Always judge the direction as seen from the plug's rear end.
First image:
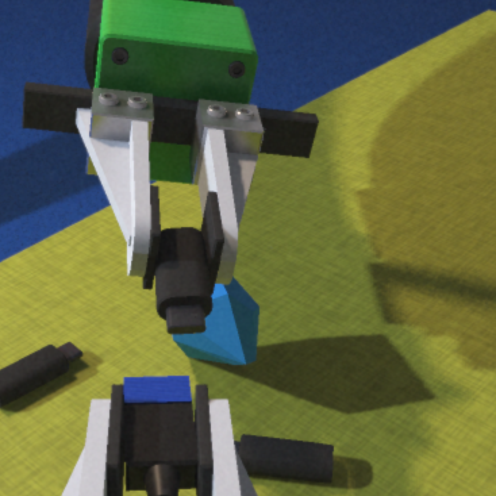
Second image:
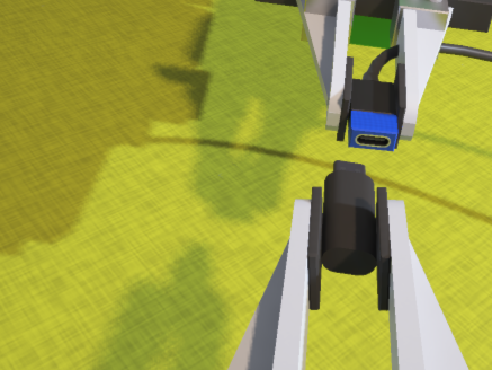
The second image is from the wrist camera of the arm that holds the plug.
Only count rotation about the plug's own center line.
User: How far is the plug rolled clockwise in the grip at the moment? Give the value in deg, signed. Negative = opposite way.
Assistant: +11

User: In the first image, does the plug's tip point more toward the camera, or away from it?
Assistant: Toward

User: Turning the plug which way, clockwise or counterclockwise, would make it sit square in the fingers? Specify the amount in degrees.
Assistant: 11 degrees counterclockwise
